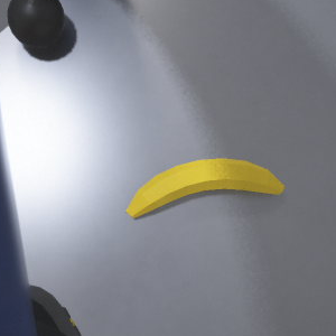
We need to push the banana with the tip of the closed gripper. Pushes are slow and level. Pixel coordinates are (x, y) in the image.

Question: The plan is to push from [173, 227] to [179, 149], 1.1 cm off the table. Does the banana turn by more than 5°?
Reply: Yes.
